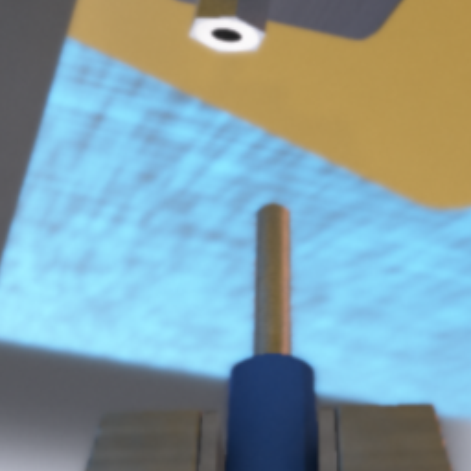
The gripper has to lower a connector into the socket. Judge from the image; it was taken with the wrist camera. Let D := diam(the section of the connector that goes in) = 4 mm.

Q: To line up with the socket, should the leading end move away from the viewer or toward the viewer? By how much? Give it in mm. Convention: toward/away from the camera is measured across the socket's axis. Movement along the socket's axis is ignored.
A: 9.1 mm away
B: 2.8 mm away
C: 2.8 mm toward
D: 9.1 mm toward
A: B

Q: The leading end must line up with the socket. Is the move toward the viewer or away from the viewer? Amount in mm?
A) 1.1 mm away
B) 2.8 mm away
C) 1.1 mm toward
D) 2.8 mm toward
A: B

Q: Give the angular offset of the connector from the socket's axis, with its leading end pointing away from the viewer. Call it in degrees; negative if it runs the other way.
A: 17

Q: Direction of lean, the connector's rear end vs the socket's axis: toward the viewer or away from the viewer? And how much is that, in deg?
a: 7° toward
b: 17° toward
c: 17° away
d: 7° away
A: b

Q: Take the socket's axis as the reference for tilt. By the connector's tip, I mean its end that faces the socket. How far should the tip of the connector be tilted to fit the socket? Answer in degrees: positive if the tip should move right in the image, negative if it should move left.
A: +5°

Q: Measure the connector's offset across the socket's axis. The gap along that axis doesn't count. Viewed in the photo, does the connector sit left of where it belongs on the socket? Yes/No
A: No

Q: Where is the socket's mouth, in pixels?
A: (226, 35)

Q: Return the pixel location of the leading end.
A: (273, 209)

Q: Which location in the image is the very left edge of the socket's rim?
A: (210, 32)

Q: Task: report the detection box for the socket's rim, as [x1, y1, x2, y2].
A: [210, 27, 243, 42]

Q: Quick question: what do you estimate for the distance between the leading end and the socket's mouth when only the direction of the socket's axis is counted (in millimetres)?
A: 22.1 mm

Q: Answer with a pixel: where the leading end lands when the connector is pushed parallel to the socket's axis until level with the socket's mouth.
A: (294, 34)

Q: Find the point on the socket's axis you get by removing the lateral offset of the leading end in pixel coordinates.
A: (197, 206)

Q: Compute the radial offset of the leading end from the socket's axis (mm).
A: 9.1 mm
